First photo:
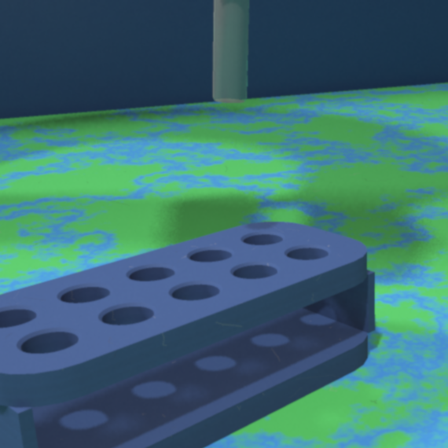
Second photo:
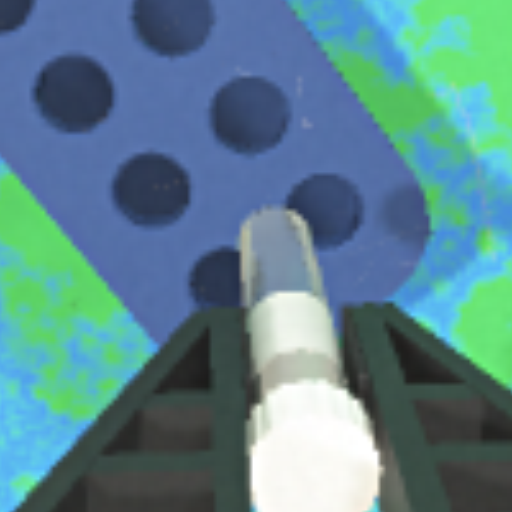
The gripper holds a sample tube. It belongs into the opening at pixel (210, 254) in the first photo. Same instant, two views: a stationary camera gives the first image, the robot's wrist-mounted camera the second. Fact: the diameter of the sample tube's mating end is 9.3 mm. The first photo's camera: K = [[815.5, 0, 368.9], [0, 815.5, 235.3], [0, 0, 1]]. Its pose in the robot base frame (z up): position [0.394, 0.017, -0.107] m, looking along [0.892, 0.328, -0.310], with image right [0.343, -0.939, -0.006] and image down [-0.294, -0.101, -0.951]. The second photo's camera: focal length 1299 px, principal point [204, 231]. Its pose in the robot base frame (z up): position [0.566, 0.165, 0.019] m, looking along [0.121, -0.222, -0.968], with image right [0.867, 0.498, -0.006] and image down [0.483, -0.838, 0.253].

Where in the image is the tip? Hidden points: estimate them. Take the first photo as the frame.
[229, 100]

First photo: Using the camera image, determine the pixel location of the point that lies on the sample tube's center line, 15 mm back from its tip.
[230, 45]

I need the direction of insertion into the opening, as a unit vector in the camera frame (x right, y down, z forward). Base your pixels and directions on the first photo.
[0.01, 0.95, 0.31]

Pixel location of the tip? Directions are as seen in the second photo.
[274, 238]

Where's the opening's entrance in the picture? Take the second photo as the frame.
[250, 118]

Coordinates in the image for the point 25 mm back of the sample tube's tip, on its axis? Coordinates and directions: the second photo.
[287, 314]

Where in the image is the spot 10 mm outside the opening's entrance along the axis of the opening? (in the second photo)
[251, 129]

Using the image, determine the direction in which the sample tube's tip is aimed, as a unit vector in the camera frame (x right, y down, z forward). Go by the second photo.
[0.00, -0.33, 0.94]

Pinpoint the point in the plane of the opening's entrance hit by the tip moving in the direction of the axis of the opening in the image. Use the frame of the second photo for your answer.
[262, 168]

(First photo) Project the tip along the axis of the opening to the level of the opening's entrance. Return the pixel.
[238, 250]

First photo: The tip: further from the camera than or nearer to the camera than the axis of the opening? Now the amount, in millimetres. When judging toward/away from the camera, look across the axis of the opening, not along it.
1.9 mm further

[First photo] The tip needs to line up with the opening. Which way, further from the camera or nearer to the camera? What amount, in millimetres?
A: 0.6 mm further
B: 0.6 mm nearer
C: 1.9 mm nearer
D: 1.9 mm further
C
